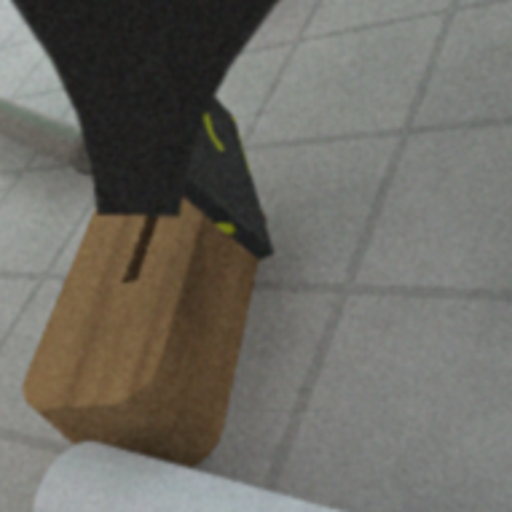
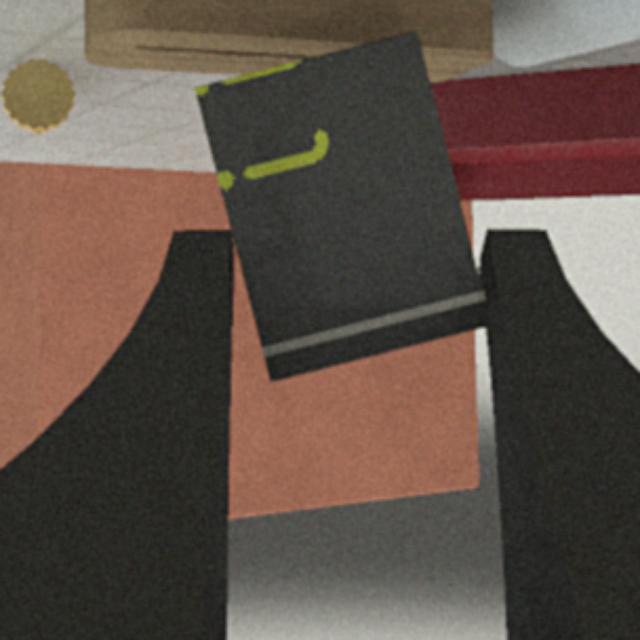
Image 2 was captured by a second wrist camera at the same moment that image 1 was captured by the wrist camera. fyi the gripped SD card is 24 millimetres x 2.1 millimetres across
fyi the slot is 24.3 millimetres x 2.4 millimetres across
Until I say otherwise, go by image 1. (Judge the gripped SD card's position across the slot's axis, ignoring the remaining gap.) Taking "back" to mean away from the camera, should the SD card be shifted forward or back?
back
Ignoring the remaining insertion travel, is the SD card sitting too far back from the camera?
No.
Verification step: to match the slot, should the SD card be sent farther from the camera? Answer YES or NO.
YES
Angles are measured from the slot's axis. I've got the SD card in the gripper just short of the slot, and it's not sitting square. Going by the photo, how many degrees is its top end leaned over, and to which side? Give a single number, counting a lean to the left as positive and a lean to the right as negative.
11°
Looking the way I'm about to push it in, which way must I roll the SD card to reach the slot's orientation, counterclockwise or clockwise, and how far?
Clockwise, 17°.
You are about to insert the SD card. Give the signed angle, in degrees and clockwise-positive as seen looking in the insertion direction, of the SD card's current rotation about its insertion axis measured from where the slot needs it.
-17°
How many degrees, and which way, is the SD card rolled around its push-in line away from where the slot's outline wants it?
17° counterclockwise.
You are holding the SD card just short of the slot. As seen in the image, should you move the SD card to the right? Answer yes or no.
No
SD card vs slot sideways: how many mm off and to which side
14 mm, right
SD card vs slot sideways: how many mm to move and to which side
14 mm, left
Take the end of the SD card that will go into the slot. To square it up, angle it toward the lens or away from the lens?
Toward the lens
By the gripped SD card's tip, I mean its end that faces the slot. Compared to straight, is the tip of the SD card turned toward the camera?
No
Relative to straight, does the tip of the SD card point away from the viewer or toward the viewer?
away
